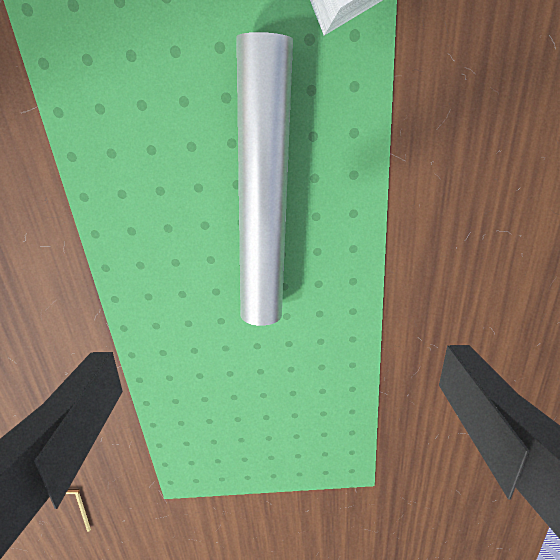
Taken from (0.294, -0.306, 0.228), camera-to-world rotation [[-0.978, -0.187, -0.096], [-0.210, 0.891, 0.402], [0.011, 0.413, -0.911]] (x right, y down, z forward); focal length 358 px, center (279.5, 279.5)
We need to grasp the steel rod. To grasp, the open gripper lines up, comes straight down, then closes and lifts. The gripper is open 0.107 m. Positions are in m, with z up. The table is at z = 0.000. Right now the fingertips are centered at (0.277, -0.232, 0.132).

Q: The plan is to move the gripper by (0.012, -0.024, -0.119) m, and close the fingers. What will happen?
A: It's held firmly, and lifts cleanly.

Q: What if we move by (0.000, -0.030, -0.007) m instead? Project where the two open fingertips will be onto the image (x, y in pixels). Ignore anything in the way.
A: (129, 282) and (470, 276)

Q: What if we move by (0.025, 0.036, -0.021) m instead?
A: (73, 397) and (331, 392)

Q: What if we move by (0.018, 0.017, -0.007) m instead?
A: (75, 387) and (371, 382)

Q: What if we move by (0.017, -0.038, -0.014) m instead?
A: (85, 241) and (421, 234)

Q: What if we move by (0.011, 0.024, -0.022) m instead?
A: (110, 379) and (372, 374)

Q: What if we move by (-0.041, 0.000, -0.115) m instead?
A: (256, 265) and (426, 261)

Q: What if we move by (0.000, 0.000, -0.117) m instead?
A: (193, 251) and (363, 247)
